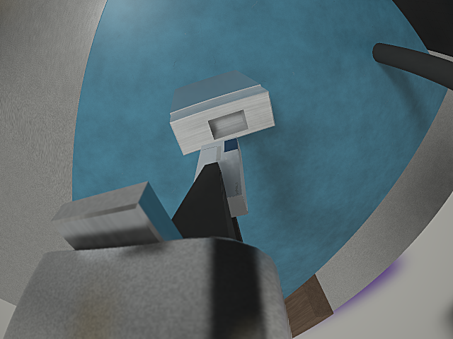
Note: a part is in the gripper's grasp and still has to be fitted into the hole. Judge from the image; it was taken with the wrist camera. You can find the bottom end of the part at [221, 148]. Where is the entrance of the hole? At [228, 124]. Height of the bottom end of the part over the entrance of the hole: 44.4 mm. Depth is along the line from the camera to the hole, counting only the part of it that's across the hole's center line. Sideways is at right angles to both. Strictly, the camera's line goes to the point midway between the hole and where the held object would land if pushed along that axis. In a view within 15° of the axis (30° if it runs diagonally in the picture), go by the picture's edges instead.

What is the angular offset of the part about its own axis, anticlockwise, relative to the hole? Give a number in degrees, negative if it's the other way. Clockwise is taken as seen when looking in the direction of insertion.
1
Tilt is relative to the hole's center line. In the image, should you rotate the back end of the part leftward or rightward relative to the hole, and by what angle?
Rightward, 9°
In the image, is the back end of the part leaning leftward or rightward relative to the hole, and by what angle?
Leftward, 9°
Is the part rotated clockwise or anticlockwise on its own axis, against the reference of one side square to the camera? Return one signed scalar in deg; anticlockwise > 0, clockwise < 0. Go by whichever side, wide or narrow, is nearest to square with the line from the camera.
19
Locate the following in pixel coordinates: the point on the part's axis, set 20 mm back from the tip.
[220, 161]
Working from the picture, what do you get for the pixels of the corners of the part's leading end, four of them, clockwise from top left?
[201, 145], [236, 136], [241, 151], [207, 160]
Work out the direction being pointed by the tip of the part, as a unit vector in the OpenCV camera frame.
[0.00, -0.54, 0.84]
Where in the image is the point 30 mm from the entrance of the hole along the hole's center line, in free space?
[234, 137]
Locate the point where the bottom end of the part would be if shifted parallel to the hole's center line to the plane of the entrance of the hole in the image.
[214, 128]
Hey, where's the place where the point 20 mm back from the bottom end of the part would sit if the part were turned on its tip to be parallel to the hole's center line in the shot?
[225, 161]
